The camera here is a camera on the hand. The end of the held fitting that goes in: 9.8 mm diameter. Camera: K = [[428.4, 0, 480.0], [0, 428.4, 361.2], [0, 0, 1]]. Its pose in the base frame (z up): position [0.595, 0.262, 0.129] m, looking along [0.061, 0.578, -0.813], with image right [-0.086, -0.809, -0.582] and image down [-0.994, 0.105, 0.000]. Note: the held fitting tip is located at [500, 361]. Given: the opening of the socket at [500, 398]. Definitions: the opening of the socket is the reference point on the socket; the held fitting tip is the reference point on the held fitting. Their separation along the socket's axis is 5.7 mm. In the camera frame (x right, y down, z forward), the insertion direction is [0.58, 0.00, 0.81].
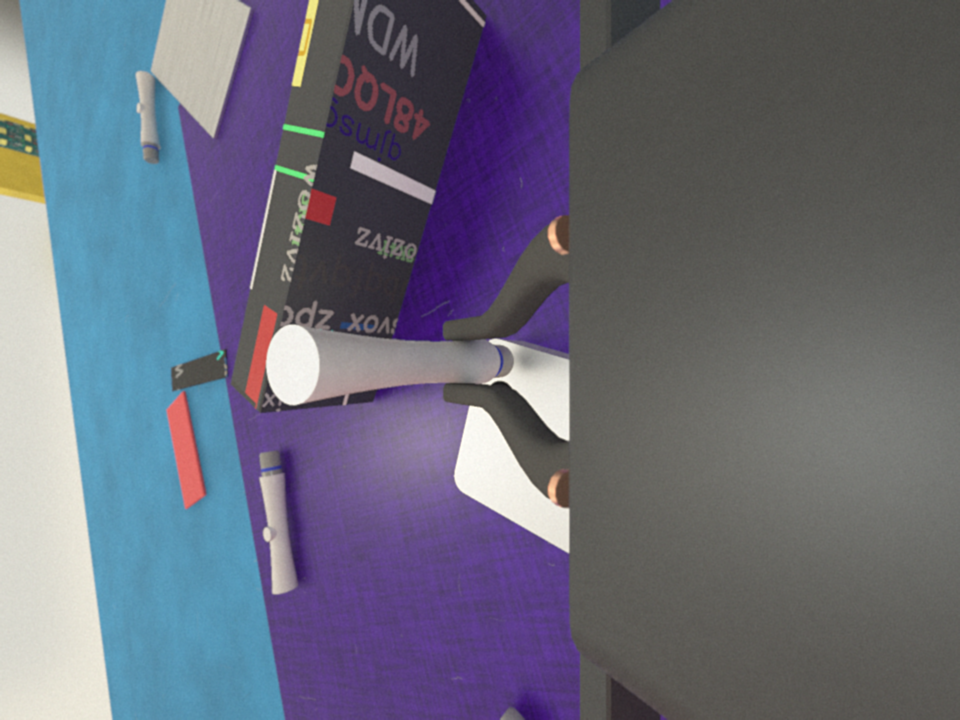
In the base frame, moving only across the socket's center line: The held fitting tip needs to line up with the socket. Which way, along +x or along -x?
-x

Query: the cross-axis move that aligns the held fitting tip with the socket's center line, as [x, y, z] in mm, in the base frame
[-11.2, 5.1, 0.0]

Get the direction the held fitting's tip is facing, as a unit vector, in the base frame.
[0.02, 0.11, -0.99]

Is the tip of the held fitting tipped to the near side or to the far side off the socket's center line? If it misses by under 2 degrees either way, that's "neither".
far side

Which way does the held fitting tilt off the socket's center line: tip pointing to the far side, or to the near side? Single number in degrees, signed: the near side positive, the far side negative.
-6

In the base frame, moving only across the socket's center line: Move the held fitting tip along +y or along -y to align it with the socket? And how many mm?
5 mm +y

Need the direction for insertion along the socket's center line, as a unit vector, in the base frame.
[0.00, 0.00, -1.00]

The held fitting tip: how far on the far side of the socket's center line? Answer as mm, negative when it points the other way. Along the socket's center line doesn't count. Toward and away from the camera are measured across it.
-5

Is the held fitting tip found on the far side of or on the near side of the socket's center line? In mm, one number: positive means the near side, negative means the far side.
5

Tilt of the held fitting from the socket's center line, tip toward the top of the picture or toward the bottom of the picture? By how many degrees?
1 degree up

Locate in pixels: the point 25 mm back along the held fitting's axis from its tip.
[455, 361]

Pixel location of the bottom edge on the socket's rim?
[501, 416]

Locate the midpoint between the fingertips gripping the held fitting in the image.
[454, 361]

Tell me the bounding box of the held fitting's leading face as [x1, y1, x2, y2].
[488, 346, 513, 375]

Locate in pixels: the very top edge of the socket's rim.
[499, 380]

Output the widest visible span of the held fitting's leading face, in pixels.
29

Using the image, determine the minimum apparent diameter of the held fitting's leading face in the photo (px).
26

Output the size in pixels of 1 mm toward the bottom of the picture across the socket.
3.2

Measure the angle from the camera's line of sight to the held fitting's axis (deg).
27

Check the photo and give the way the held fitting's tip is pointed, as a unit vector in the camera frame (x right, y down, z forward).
[0.49, -0.01, 0.87]

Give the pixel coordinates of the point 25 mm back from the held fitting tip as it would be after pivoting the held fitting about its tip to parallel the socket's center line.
[446, 361]

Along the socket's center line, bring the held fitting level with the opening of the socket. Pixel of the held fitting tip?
[510, 361]
